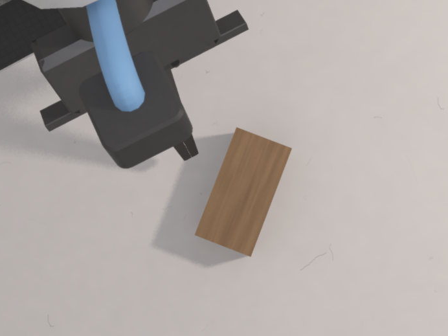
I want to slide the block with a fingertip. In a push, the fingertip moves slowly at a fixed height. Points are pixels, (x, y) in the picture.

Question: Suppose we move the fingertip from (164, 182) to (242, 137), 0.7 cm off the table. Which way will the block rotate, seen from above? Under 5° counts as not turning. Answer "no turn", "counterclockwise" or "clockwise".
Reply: clockwise
